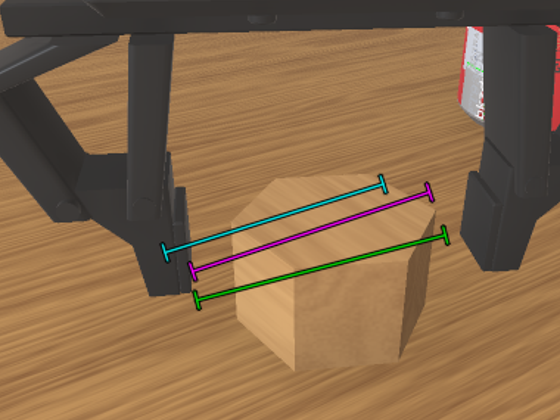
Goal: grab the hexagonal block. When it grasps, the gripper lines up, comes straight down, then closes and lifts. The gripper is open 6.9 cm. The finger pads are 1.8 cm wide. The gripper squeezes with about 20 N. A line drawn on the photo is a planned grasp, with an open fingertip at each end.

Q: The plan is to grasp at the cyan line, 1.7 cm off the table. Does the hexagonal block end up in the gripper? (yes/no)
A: no
